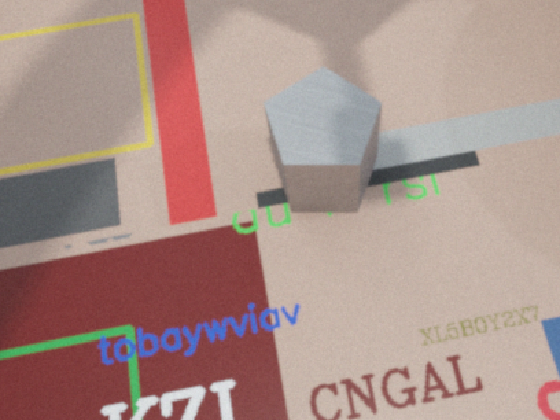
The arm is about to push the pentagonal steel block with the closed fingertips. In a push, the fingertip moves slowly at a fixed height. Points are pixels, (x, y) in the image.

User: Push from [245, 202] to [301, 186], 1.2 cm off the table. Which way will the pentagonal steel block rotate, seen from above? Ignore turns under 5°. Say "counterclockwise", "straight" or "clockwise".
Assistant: counterclockwise
